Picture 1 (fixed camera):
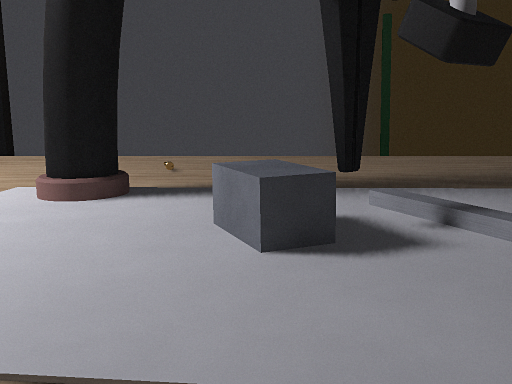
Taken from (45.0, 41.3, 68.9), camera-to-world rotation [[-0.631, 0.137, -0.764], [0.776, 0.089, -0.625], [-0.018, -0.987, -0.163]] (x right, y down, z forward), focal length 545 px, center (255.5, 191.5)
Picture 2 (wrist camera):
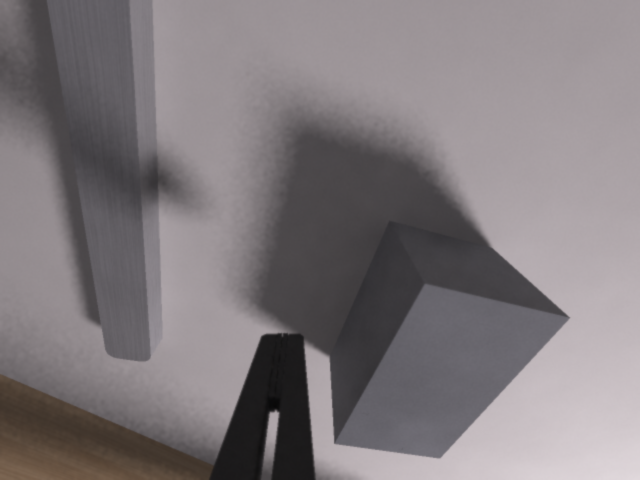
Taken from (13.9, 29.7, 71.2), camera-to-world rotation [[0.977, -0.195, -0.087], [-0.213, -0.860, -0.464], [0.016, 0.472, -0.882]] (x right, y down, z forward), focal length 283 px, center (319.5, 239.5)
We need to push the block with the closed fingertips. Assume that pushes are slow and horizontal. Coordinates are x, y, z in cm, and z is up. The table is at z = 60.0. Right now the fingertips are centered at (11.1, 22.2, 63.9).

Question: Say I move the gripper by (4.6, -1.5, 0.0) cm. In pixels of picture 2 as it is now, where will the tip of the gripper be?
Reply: (415, 346)

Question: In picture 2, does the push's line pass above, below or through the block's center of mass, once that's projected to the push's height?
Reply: Above it

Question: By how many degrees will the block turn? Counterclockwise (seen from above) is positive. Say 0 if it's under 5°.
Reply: -18

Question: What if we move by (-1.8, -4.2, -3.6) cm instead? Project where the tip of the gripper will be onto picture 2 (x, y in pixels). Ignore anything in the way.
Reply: (278, 347)

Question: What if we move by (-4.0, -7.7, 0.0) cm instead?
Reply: (248, 459)
